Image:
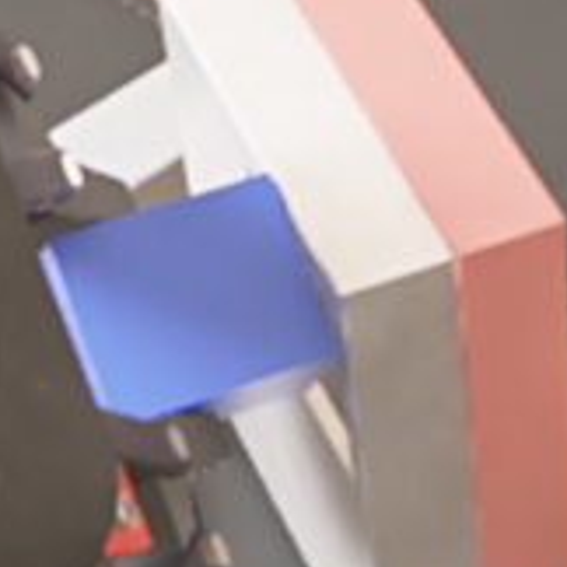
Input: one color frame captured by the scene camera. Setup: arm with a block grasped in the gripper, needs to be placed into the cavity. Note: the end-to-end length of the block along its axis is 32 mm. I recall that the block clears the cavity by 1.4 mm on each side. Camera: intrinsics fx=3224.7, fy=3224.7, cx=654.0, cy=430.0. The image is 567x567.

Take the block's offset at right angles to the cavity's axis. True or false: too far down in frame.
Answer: False
